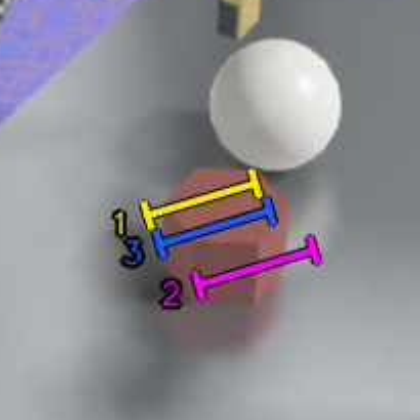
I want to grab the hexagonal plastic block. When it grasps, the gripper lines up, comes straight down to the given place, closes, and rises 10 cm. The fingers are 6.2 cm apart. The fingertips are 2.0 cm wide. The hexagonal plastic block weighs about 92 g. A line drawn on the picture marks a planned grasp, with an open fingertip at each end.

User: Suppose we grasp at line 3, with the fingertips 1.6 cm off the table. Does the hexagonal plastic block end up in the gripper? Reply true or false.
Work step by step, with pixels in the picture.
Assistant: Open fingertips: (159, 243) and (269, 210)
Way in: clear.
The fingers overlap it by 2.5 cm from their tips.
Width at the pads: 5.3 cm
Once gripped, the pads press on it head-on.
Weight: about 92 g
Center of mass: (225, 235), 1.2 cm horizontally from the middle of where it's gripped
The pads can hold that.
Answer: true
